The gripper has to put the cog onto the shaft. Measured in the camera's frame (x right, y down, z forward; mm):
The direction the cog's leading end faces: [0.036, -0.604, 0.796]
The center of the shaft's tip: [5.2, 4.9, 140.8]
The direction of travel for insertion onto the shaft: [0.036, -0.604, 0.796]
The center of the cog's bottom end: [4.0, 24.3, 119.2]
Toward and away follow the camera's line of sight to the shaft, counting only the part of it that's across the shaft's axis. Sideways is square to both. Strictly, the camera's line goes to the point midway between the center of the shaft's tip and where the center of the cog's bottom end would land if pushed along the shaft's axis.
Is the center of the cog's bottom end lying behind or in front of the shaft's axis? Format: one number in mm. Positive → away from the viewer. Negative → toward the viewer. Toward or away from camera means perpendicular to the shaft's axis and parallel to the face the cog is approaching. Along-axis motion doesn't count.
2.4

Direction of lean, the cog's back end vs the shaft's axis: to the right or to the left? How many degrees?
0°

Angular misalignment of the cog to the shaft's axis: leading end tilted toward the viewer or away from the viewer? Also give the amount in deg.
0°
